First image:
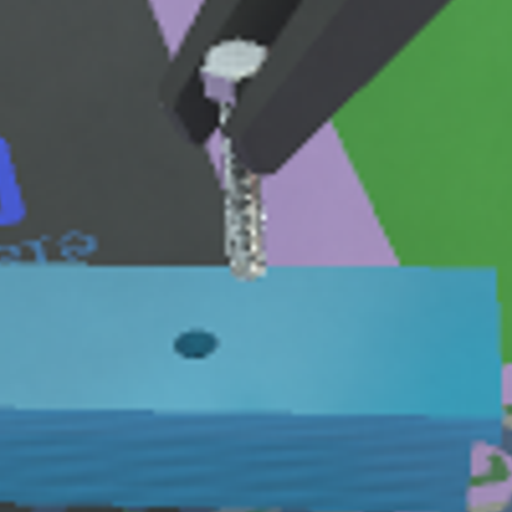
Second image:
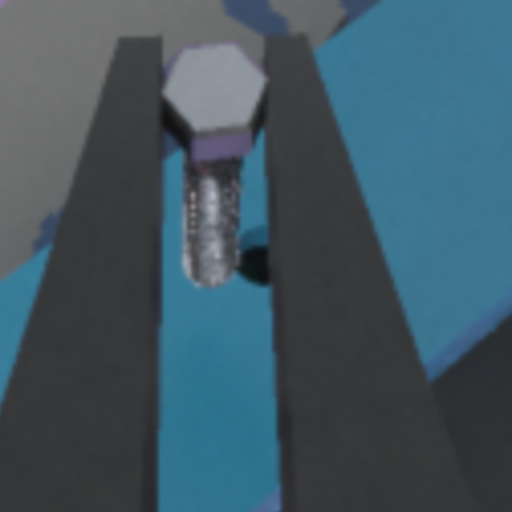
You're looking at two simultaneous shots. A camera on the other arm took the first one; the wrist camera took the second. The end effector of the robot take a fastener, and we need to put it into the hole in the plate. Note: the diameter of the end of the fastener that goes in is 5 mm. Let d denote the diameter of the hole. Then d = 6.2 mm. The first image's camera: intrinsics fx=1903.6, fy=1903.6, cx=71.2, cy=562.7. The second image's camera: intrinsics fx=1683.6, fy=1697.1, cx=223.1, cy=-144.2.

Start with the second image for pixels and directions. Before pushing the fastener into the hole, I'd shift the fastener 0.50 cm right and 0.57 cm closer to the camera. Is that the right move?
Not yet. That move goes the wrong way. Shift the fastener 0.50 cm right and 0.57 cm farther from the camera. Then push it straight in.
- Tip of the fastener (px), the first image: x=247, y=270
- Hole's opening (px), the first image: x=195, y=344
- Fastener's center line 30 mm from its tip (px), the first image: x=236, y=79
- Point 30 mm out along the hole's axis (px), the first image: x=186, y=166
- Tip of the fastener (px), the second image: x=210, y=263
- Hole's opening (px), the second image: x=263, y=255
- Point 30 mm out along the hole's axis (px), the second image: x=269, y=119
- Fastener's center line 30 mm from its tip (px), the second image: x=214, y=107
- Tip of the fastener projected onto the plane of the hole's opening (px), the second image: x=211, y=311
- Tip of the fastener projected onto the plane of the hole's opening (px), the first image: x=249, y=339
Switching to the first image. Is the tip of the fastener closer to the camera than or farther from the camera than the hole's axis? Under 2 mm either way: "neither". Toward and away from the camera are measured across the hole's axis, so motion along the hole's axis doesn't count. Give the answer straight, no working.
neither
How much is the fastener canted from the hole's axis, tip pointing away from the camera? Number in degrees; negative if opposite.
0.1
